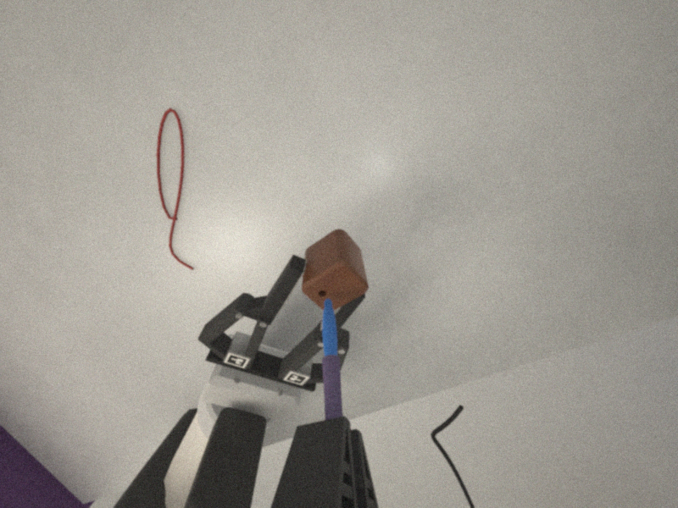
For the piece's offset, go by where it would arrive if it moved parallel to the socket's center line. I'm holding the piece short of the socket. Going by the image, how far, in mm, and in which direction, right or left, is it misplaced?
2.8 mm, right
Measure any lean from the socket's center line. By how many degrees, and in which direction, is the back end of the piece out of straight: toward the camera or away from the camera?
3°, away from the camera
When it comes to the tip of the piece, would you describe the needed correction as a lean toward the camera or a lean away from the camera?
Away
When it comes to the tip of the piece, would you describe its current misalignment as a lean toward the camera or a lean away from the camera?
Toward
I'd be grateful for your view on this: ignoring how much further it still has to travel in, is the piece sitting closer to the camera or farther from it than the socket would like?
farther
